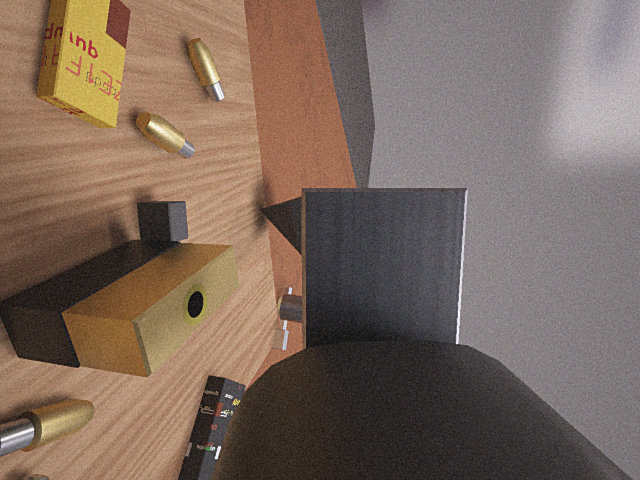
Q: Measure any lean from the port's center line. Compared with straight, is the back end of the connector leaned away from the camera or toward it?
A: Away from the camera
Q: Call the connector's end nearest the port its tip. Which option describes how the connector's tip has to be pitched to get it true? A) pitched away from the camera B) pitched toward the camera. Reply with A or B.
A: A
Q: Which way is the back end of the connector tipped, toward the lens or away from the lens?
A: Away from the lens
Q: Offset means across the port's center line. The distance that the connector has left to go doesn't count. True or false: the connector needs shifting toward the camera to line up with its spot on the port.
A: True
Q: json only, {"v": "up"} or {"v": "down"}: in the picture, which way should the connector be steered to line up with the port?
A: {"v": "down"}
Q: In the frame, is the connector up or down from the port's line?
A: It's up from the line in the frame.
